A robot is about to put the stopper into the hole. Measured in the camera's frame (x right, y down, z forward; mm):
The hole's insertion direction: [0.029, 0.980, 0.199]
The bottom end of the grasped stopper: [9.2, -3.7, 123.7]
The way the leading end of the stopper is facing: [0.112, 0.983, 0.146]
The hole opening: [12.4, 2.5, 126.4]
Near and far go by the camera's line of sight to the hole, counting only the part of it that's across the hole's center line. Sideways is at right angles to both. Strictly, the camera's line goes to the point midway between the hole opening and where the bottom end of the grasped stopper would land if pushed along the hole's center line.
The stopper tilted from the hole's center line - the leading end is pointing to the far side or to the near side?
near side
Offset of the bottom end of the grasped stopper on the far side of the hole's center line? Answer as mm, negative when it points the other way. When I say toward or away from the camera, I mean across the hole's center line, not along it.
-2
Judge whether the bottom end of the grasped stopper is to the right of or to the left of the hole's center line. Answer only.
left
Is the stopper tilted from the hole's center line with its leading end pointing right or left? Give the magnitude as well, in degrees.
right, 5°
